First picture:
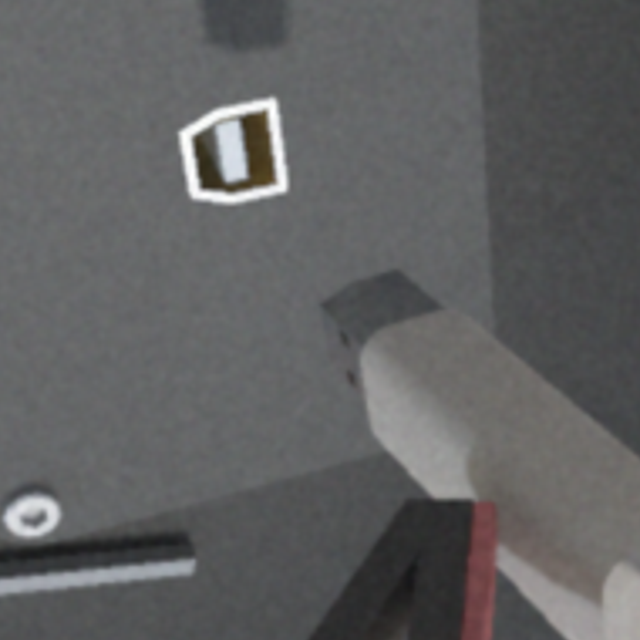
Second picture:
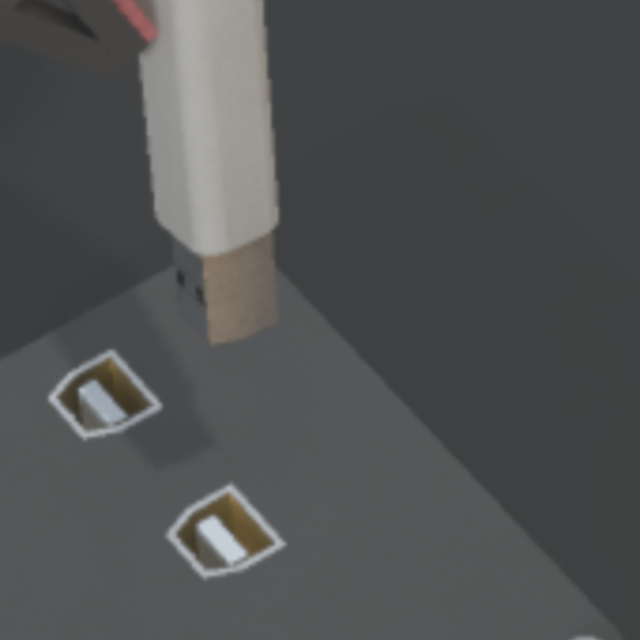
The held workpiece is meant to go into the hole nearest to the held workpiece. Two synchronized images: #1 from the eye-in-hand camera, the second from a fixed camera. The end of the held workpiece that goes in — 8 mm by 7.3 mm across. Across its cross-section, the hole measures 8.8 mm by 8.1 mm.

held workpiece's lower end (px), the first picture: (363, 322)
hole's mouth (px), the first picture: (234, 155)
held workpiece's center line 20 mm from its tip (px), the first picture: (462, 414)
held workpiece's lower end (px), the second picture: (225, 318)
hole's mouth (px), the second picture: (221, 535)
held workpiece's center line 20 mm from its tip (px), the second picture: (211, 152)
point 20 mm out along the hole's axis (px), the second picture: (212, 416)
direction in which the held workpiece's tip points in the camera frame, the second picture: [0.09, 0.71, 0.70]
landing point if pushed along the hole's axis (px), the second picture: (240, 521)
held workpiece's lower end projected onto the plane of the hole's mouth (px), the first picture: (259, 146)
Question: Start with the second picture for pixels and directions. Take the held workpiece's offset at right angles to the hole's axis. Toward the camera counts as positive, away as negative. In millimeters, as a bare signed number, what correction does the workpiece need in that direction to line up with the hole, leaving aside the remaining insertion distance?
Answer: 1.7
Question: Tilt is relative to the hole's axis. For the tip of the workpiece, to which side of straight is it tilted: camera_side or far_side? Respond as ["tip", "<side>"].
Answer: ["tip", "camera_side"]
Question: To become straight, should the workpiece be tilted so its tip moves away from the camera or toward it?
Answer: It should be tilted so its tip moves away from the camera.
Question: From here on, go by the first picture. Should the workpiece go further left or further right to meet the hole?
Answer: left
